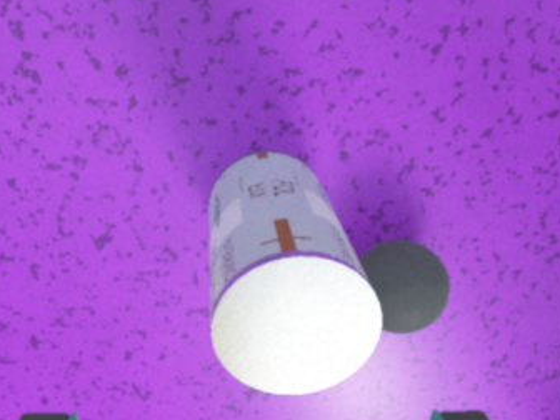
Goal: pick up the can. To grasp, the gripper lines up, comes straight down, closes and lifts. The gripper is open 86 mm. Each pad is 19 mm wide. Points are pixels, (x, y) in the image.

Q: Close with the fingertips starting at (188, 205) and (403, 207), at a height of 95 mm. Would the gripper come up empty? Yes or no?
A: Yes
